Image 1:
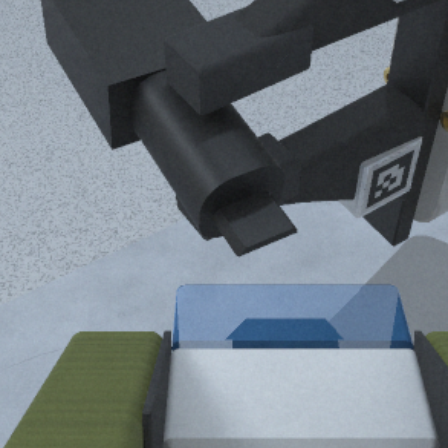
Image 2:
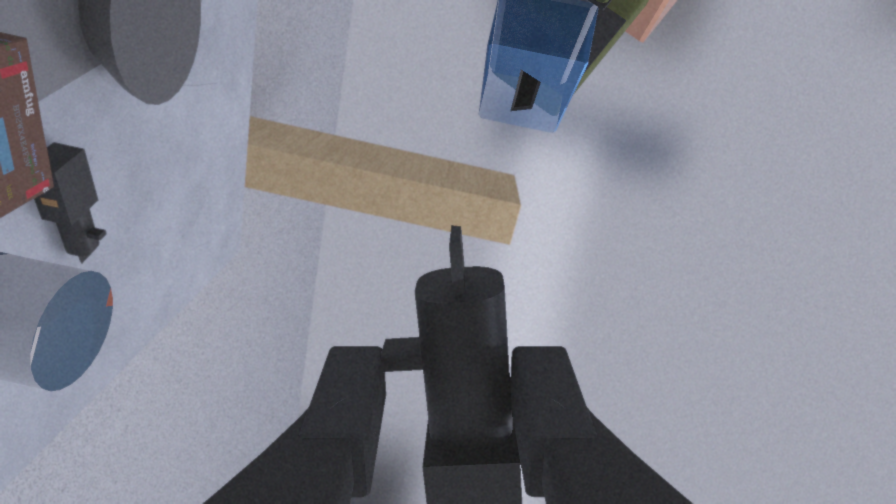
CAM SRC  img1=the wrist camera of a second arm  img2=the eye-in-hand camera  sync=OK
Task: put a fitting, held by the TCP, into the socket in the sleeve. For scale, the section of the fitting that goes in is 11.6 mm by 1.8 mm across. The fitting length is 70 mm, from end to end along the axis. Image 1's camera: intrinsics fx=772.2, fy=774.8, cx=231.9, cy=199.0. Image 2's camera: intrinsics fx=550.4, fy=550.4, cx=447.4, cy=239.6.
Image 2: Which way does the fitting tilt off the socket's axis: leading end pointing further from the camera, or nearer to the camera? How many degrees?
Nearer, 30°

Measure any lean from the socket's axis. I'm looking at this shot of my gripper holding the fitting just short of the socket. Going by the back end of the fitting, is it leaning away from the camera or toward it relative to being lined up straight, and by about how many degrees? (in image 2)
Away from the camera, 30°

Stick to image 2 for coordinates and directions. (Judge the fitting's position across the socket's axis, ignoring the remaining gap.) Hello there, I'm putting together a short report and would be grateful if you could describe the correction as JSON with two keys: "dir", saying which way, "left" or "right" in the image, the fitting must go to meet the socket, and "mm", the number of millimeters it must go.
{"dir": "right", "mm": 6.5}

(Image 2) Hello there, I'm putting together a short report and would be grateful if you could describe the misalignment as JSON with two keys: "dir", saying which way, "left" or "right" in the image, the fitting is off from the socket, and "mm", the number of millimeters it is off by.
{"dir": "left", "mm": 6.5}

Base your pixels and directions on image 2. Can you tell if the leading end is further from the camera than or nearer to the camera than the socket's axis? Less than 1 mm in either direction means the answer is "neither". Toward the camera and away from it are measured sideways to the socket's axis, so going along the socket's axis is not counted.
neither

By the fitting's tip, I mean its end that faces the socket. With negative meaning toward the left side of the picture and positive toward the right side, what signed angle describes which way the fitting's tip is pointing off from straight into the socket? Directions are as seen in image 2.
-16°
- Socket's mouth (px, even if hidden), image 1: x=285, y=329
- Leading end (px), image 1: x=269, y=241
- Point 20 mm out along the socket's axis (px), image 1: x=277, y=233
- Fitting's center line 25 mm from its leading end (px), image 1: x=197, y=138
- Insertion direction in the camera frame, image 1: [0.00, 0.57, -0.82]
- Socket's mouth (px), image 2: x=525, y=94
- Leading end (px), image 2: x=455, y=233
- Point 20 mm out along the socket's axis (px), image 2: x=502, y=203
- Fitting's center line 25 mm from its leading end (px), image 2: x=466, y=368
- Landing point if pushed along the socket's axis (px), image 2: x=488, y=88
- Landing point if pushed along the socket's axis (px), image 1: x=277, y=365
